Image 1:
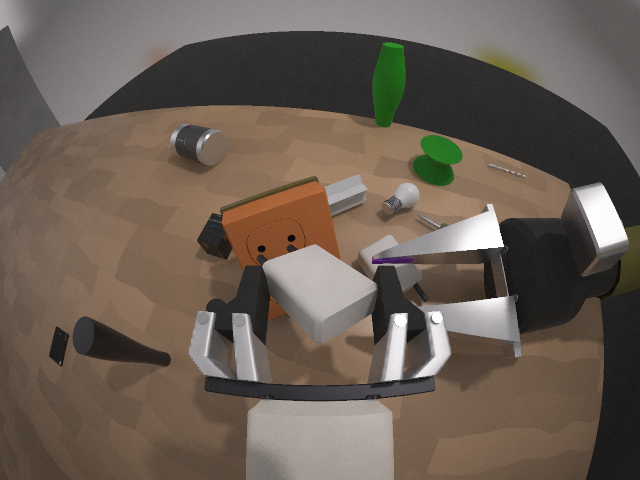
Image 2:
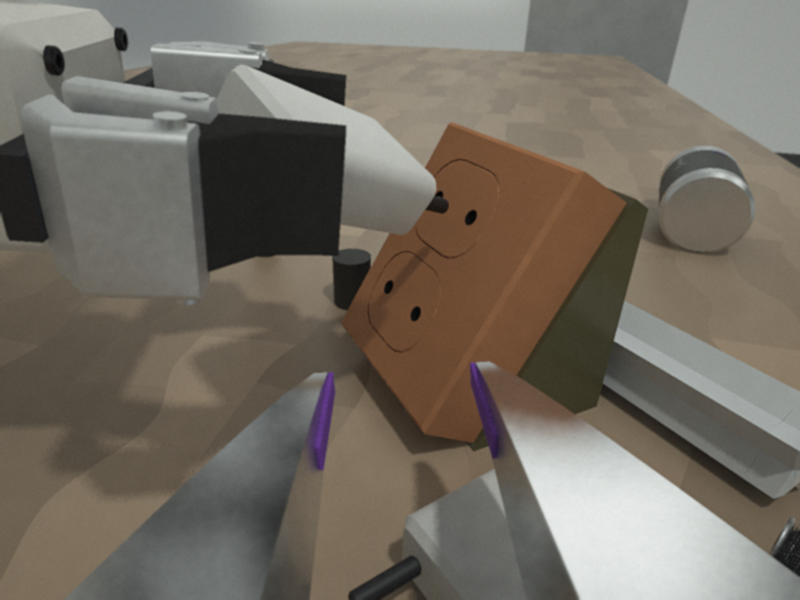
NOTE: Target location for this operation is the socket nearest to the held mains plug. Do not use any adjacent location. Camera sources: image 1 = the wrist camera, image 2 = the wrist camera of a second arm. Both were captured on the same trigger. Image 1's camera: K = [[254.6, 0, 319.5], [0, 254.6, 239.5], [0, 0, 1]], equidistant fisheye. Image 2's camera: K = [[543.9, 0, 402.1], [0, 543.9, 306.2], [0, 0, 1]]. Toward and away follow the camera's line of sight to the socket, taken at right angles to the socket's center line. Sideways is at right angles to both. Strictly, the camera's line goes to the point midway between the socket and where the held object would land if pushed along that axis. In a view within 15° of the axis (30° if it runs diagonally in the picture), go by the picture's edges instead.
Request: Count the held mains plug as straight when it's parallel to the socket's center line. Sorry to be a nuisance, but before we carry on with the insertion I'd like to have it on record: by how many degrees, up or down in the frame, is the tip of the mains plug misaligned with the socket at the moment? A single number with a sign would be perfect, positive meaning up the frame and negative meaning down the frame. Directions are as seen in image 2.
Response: +7°
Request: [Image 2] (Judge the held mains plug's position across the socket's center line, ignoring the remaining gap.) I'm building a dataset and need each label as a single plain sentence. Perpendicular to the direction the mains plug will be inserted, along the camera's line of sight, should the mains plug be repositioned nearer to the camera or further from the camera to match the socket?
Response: It should be repositioned nearer to the camera.
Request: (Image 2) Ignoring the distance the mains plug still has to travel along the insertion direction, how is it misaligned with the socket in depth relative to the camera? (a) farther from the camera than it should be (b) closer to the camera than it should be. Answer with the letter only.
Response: a
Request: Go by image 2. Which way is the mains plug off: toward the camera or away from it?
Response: Away from the camera, 2 mm.
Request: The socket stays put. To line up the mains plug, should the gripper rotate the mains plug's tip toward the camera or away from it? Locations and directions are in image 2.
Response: Rotate the tip 20° toward the camera.
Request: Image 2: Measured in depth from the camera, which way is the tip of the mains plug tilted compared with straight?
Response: Away from the camera
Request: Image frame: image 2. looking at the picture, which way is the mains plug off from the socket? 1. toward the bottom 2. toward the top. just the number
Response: 2
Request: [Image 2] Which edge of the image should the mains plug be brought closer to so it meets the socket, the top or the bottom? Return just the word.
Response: bottom
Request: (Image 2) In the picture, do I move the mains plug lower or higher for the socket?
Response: Move it lower in the picture.
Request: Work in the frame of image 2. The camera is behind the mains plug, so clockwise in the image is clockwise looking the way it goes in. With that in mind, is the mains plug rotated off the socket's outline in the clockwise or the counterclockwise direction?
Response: It's rotated off in the clockwise direction.
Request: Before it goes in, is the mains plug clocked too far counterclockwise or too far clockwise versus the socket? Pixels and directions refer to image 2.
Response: clockwise
